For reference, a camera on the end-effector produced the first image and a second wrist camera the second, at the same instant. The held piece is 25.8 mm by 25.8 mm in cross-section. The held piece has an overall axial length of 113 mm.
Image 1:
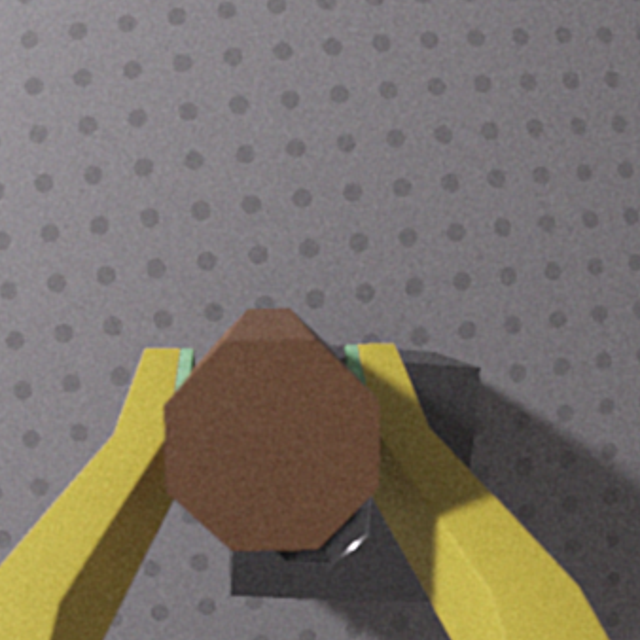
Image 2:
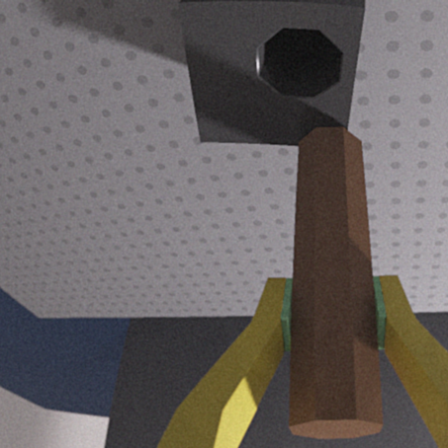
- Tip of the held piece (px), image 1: (269, 359)
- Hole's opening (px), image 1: (313, 510)
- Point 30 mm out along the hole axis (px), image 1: (326, 545)
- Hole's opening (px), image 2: (299, 64)
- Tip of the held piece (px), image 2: (330, 150)
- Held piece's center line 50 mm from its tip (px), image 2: (332, 247)
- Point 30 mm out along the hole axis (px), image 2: (290, 112)
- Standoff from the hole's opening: 3 mm
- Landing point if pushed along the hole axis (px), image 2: (330, 146)
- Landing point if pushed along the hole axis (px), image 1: (269, 358)
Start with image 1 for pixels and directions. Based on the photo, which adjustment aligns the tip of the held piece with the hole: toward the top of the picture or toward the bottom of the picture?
Down
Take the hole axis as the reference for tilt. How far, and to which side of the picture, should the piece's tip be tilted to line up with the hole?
3° to the left
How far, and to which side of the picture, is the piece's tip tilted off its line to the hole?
3° to the right
